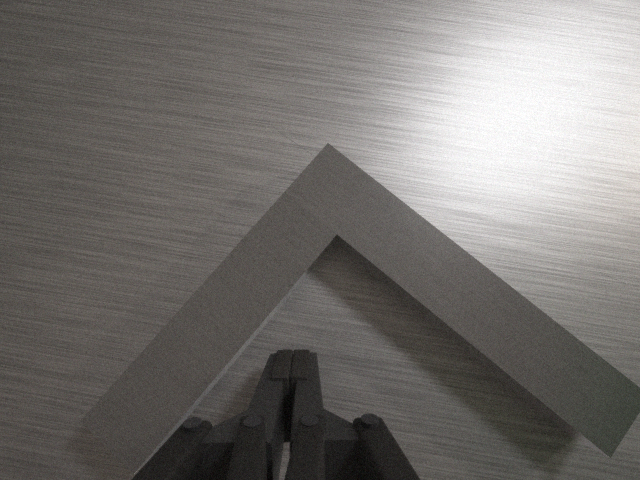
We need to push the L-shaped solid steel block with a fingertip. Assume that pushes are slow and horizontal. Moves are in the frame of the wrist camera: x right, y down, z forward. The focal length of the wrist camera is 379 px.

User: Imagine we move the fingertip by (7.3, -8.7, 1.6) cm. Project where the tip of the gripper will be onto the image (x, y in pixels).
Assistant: (469, 157)

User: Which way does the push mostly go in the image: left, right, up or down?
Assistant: up

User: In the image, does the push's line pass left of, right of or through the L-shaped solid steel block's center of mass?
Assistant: Through it

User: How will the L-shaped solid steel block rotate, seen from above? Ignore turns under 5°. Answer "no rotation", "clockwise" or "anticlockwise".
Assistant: no rotation
